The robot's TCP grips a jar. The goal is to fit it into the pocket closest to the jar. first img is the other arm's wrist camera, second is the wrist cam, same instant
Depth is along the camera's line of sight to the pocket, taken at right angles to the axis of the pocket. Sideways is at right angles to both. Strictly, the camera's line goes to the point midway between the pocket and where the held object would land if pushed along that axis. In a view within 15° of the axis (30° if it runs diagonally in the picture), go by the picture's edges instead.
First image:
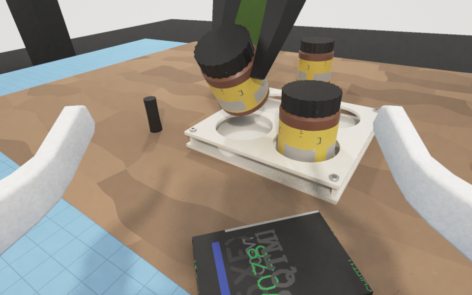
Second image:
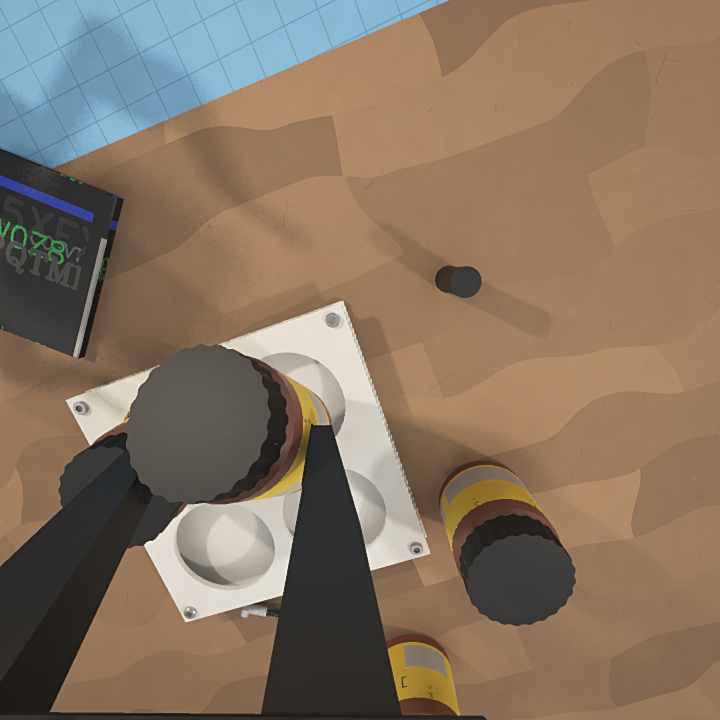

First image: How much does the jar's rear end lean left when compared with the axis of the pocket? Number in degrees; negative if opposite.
16
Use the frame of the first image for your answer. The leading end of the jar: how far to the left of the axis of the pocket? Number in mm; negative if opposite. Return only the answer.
-1
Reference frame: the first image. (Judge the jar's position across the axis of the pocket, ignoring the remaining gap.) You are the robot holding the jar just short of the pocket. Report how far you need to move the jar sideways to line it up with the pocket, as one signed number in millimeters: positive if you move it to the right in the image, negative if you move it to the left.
-1 mm
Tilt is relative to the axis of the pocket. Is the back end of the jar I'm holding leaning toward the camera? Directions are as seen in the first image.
Yes.
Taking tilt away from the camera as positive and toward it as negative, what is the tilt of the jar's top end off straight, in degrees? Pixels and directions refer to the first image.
-26°
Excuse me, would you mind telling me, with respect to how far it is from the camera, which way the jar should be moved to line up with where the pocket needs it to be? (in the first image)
Nearer the camera
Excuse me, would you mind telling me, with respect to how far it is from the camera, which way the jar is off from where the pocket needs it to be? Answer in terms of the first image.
Too far from the camera
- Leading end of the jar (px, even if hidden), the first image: [244, 96]
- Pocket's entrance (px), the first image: [244, 125]
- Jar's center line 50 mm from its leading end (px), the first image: [224, 50]
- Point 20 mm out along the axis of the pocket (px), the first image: [243, 104]
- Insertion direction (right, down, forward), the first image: [0.04, 0.86, 0.52]
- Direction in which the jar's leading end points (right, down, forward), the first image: [0.31, 0.51, 0.80]
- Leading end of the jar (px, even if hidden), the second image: [281, 437]
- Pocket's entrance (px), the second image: [289, 407]
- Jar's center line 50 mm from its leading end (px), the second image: [209, 422]
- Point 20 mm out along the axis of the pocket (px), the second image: [279, 424]
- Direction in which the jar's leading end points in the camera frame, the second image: [0.21, 0.26, 0.94]
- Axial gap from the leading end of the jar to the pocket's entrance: 26 mm
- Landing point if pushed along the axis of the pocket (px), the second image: [293, 413]
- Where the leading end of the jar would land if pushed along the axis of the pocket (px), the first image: [245, 123]
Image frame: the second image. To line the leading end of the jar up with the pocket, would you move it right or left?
Left
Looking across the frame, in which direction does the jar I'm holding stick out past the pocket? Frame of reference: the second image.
To the right.
